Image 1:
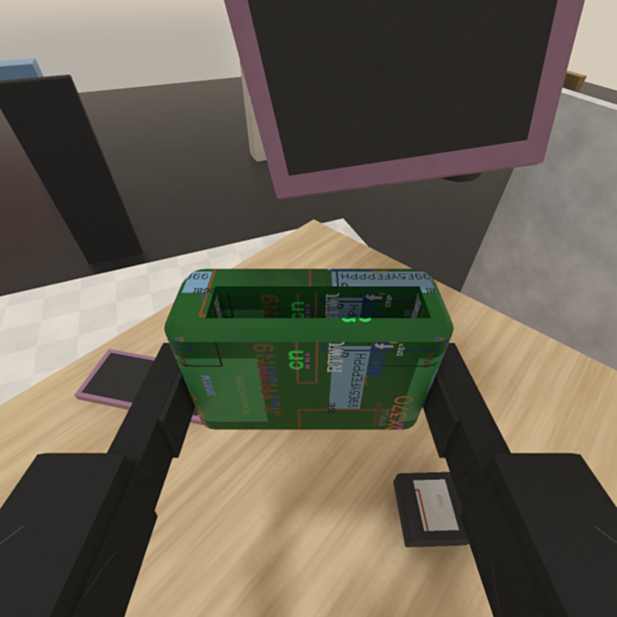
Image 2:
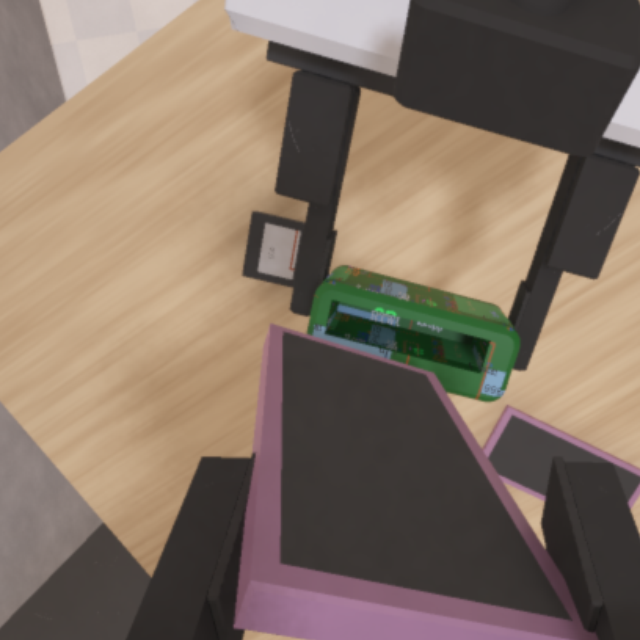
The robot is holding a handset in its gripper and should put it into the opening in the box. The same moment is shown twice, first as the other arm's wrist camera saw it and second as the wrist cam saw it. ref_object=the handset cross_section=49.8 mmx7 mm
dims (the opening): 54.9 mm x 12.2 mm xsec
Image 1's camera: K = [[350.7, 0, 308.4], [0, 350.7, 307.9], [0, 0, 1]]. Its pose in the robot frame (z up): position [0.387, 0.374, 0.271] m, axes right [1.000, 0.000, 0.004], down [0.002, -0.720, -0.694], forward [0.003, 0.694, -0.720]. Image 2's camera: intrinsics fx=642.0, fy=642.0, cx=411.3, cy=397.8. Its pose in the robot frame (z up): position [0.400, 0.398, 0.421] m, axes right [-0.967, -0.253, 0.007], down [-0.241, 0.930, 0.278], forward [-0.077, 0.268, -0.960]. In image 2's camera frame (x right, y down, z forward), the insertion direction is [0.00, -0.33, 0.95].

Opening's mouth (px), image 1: (317, 301)
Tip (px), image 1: (398, 177)
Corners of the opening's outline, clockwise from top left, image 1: (215, 286), (419, 286), (431, 318), (205, 318)
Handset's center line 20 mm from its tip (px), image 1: (396, 59)
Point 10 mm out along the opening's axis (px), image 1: (318, 269)
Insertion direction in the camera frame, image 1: [0.00, 0.73, 0.68]
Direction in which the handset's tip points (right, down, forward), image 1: [0.19, 0.72, 0.67]
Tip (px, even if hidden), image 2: (351, 359)
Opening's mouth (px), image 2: (407, 337)
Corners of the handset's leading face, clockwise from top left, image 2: (272, 325), (430, 373), (423, 390), (266, 343)
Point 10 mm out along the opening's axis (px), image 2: (407, 344)
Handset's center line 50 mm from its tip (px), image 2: (372, 430)
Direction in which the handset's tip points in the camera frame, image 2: [-0.18, -0.37, 0.91]
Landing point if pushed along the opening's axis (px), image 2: (359, 334)
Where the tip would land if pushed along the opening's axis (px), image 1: (378, 293)
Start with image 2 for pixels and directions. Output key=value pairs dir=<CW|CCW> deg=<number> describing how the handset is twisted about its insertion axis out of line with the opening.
dir=CW deg=6
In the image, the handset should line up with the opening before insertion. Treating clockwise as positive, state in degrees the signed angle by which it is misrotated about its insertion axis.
+6°
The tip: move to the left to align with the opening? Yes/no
No
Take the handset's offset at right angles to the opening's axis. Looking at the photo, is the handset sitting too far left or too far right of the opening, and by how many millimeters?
Too far left, 16.2 mm
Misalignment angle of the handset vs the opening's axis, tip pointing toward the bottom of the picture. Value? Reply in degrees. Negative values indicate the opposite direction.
-3
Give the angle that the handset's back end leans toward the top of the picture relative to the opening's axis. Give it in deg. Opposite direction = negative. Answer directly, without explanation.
-3
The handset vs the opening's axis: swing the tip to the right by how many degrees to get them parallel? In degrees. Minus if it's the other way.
11
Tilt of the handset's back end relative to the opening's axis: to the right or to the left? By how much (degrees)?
Right, 11°
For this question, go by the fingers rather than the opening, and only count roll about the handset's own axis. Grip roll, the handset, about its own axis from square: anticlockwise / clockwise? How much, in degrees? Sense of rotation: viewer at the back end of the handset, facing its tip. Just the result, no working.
Clockwise, 20°
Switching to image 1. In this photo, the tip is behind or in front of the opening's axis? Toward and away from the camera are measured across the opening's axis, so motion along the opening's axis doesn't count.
Behind
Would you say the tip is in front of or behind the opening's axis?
Behind
